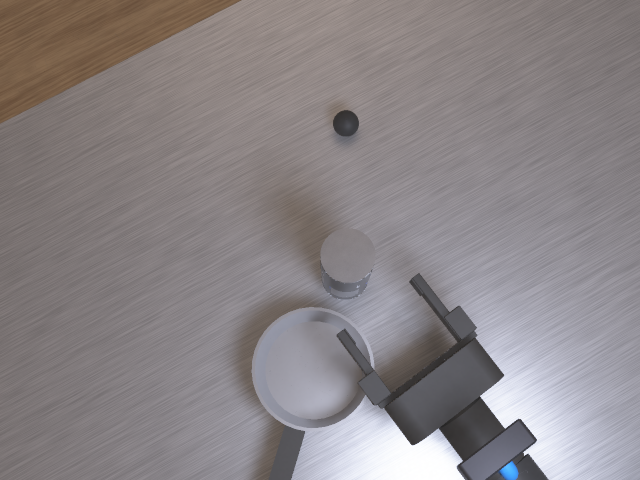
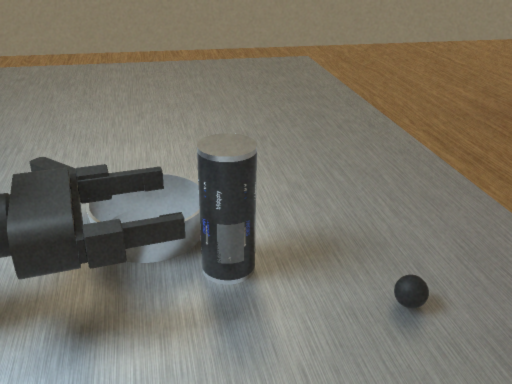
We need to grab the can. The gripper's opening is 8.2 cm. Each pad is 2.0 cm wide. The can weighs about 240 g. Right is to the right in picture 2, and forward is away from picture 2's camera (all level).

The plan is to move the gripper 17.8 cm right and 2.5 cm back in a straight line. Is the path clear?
No.
